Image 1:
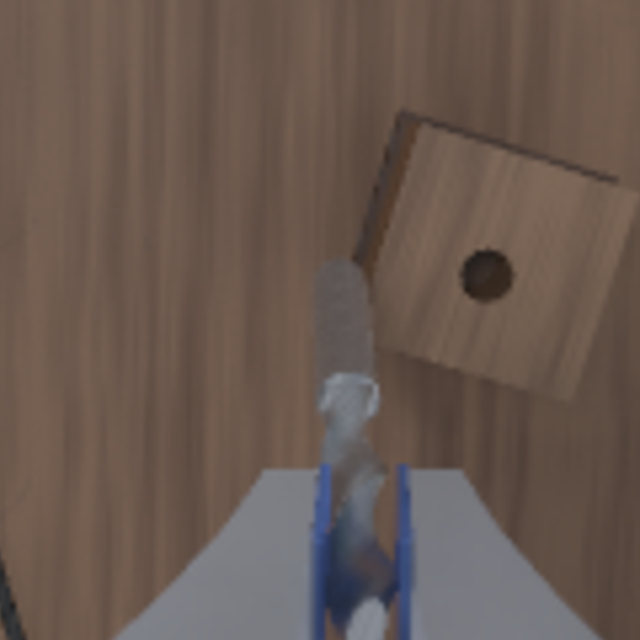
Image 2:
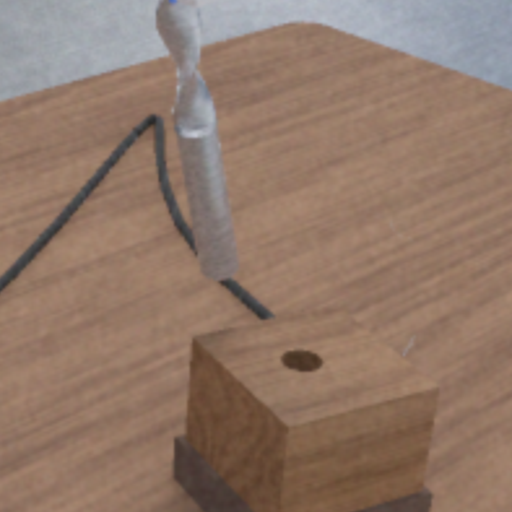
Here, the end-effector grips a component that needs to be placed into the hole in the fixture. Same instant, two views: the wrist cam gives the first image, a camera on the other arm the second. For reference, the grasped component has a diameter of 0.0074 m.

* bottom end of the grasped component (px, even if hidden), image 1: (338, 282)
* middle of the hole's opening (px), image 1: (486, 276)
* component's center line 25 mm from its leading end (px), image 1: (345, 369)
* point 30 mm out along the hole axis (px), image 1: (518, 305)
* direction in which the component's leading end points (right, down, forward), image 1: [-0.08, -0.41, 0.91]
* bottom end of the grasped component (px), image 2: (220, 270)
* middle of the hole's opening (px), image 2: (301, 360)
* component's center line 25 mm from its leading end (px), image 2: (201, 161)
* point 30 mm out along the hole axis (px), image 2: (319, 208)
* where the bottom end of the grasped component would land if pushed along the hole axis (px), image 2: (216, 315)
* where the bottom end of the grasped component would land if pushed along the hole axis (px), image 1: (336, 273)
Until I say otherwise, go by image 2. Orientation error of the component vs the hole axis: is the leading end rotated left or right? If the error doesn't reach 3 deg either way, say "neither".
right
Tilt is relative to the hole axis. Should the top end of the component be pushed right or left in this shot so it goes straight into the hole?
Right.
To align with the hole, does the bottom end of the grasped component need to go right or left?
right
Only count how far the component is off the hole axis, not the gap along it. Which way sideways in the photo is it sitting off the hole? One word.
left
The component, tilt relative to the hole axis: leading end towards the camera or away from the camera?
away
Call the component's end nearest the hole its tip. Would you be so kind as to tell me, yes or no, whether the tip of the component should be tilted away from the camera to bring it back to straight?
No
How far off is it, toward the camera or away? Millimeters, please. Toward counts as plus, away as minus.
-14 mm
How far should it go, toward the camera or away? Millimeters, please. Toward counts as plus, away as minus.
+14 mm
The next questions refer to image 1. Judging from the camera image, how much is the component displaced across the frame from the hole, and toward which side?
21 mm toward the left
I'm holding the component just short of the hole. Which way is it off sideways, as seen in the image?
Left.
